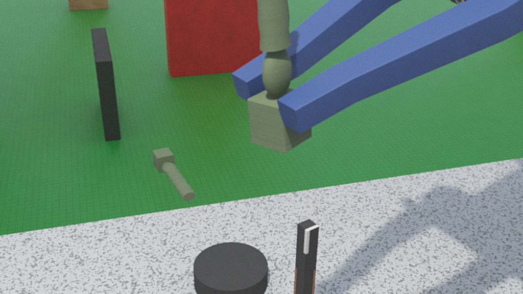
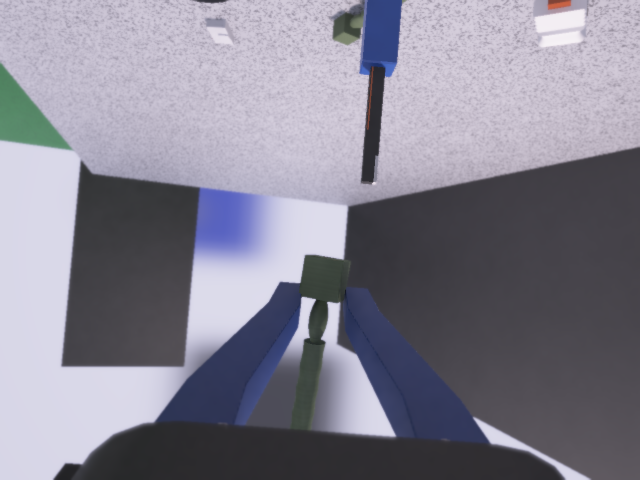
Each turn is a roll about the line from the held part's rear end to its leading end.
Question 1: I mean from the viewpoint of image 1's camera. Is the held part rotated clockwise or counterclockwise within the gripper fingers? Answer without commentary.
counterclockwise
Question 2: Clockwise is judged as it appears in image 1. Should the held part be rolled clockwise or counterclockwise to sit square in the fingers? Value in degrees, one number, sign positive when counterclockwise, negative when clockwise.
-14
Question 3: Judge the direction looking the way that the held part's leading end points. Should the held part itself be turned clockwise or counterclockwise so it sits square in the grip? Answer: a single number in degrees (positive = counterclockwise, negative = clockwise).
-14
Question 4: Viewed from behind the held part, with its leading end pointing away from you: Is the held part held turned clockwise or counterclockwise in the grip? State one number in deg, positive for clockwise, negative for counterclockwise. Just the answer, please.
-14
